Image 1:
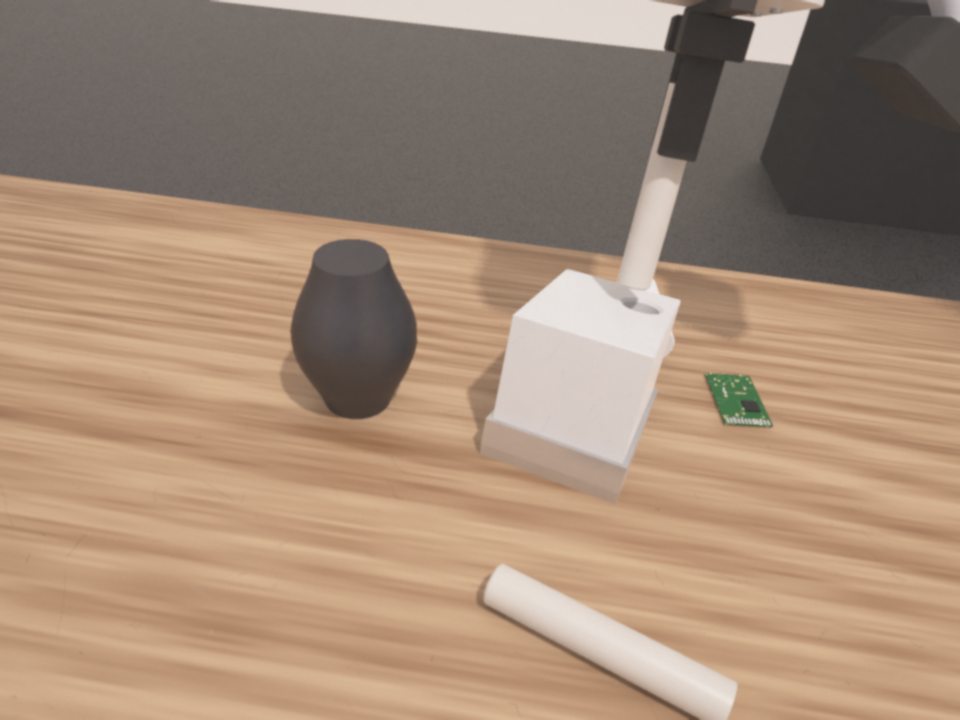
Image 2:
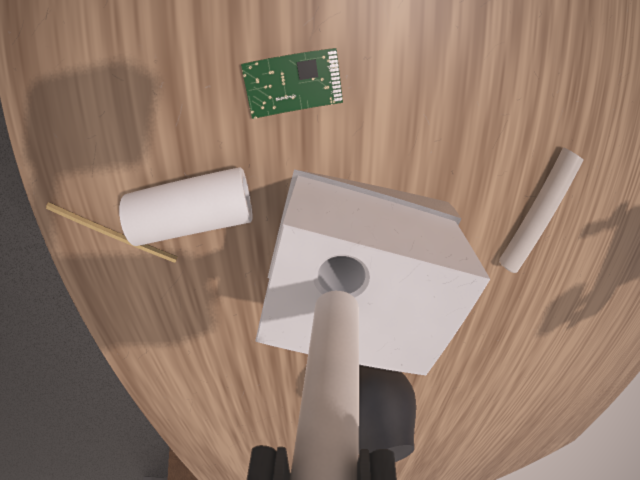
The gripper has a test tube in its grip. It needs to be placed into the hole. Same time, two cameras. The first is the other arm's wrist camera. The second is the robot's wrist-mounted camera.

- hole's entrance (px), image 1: (641, 305)
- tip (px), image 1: (633, 285)
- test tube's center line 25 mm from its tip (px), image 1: (646, 235)
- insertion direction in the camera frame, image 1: [-0.16, 0.89, 0.43]
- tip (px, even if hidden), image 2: (337, 306)
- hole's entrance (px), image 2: (341, 278)
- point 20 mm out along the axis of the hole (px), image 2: (341, 312)
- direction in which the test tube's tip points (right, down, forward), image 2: [0.08, -0.49, 0.87]
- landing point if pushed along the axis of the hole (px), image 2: (337, 291)
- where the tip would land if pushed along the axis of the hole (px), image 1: (628, 302)

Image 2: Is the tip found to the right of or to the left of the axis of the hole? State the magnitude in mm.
left, 1.7 mm

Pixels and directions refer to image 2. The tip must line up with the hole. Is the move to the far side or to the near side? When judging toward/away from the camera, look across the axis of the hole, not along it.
near side

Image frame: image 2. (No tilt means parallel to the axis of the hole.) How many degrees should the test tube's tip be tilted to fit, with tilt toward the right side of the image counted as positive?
-2°

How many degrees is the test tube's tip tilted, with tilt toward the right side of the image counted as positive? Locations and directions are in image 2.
2°
